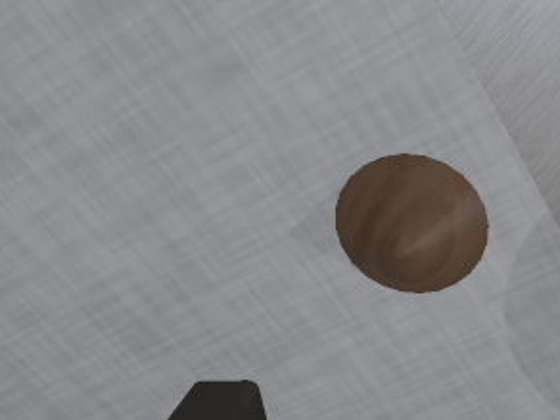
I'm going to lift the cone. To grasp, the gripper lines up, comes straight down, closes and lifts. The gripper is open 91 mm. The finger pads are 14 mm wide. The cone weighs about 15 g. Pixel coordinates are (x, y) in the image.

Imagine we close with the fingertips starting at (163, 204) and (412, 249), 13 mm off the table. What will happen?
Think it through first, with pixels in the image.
Way in: a finger hits the cone at (411, 254).
Answer: A finger hits the cone on the way in.
